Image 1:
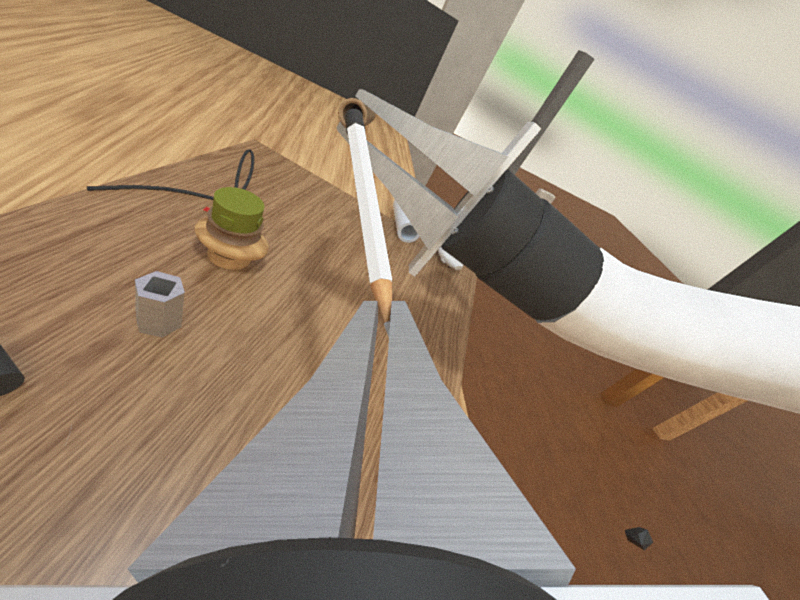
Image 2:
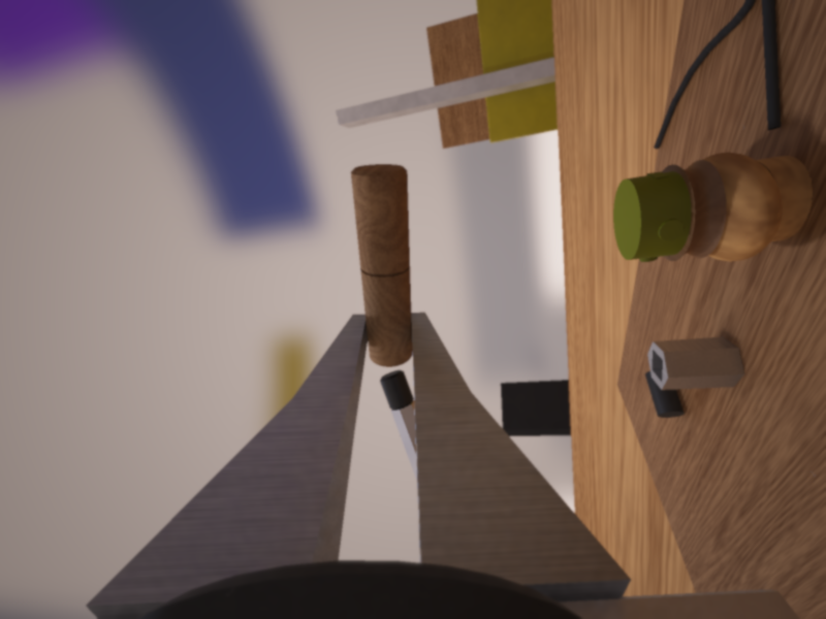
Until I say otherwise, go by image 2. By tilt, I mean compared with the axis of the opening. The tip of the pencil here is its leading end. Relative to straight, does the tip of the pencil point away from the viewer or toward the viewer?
away
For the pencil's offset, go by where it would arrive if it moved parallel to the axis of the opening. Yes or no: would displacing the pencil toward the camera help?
No
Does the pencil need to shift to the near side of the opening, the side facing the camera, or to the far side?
far
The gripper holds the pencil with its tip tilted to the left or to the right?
The tip is tilted to the left.
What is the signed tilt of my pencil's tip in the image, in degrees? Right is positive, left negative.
-16°
